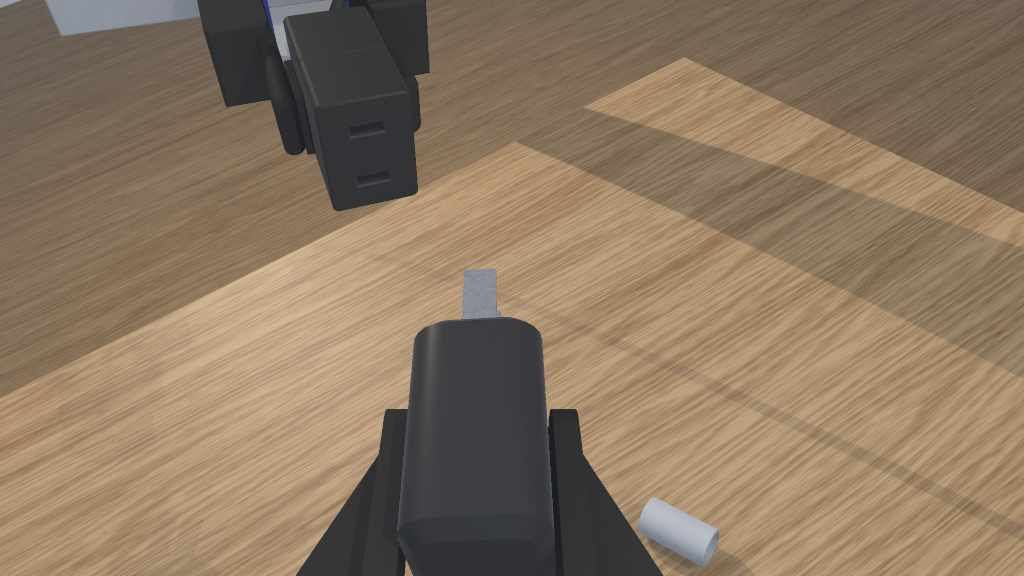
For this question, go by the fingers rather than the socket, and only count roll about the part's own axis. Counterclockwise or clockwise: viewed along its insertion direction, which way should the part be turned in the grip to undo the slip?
It should be turned clockwise in the grip.
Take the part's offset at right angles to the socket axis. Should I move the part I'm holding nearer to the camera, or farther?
I should move it nearer.
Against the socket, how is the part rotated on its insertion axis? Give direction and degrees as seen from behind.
Anticlockwise 6°
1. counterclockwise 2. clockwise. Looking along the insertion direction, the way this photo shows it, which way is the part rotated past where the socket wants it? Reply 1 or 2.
1
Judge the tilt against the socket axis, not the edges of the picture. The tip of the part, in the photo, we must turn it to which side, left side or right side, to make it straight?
left
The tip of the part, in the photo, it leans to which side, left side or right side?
right
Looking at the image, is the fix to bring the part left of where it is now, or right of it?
The fix is to bring it left.
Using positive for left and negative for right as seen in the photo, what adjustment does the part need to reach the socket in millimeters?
+10 mm
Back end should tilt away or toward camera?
away
